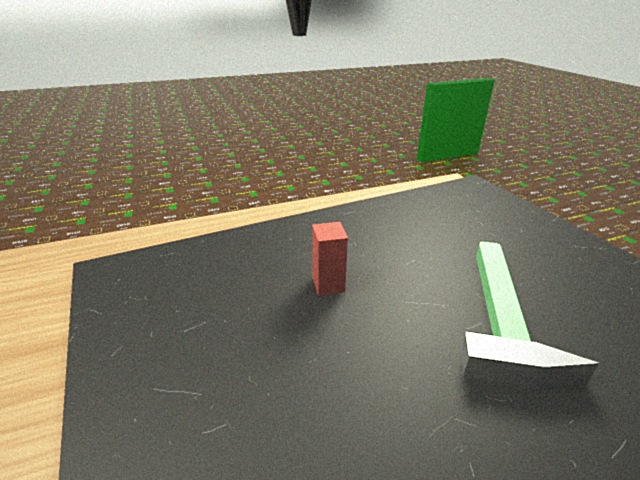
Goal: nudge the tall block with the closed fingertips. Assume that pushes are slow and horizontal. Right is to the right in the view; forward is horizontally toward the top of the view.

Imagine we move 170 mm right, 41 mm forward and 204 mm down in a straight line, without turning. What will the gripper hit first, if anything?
Nothing
